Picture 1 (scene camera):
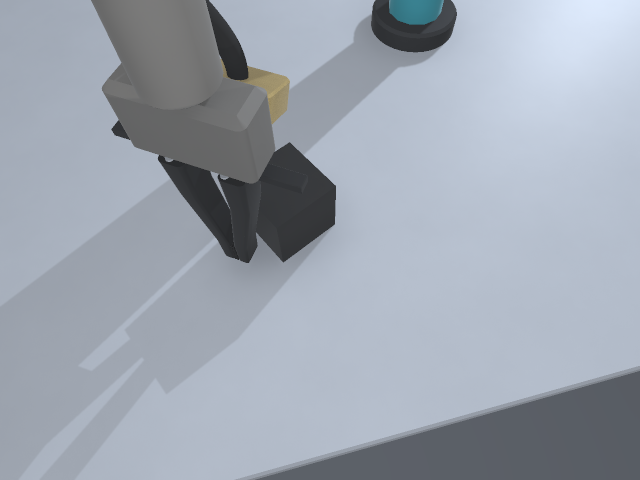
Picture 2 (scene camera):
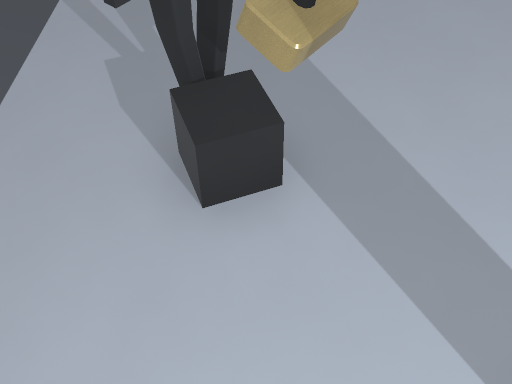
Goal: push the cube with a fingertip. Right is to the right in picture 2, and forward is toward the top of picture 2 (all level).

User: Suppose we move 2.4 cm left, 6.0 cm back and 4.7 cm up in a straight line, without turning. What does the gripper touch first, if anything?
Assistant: The cube
